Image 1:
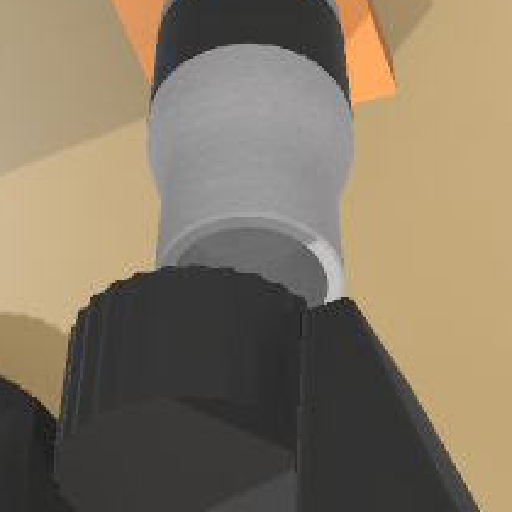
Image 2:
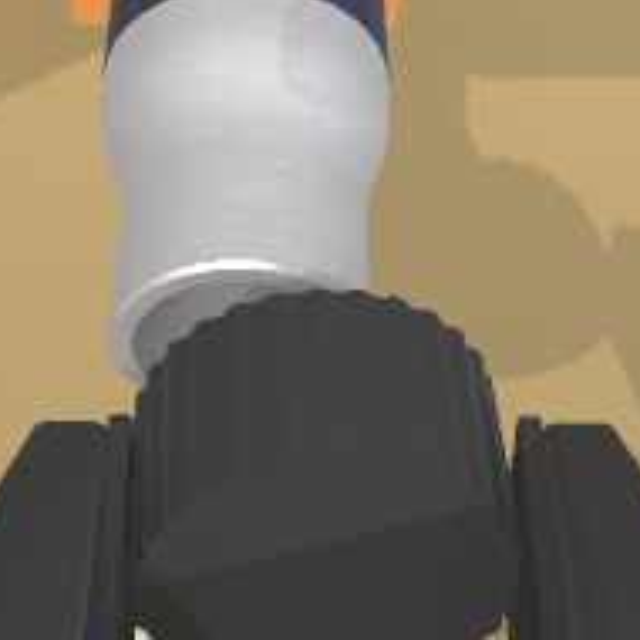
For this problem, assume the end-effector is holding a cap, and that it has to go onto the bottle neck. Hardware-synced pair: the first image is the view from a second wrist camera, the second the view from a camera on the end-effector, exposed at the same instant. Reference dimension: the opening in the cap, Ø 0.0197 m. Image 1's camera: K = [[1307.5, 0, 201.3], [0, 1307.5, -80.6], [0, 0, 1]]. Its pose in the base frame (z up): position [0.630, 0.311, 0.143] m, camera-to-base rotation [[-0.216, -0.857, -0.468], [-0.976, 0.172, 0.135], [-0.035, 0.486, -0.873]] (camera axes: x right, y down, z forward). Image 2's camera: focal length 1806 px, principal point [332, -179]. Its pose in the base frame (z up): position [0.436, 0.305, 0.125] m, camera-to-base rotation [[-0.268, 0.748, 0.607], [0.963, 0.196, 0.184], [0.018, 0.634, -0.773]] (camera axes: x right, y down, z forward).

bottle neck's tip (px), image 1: [249, 286]
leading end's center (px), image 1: [199, 348]
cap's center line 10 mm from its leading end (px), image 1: [196, 448]
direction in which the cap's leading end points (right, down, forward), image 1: [0.03, -0.60, 0.80]
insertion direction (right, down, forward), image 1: [0.04, -0.49, 0.87]
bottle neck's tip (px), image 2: [239, 346]
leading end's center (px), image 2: [314, 415]
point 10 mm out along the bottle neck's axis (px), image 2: [236, 478]
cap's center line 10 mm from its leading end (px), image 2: [325, 545]
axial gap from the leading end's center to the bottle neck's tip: 6 mm
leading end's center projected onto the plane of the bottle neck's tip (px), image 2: [313, 344]
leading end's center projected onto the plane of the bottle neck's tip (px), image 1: [201, 304]
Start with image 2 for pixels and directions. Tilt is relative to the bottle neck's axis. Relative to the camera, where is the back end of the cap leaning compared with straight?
Toward the camera
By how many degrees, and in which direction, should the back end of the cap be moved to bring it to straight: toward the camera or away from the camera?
7°, away from the camera
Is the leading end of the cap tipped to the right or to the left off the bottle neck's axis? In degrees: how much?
3° left
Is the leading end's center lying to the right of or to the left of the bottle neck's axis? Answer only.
right
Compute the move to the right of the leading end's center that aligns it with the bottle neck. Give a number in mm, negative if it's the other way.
-5
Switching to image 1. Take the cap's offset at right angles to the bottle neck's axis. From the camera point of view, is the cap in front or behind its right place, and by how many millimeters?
Behind, 3 mm
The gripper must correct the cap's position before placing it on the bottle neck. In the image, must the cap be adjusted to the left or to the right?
To the right
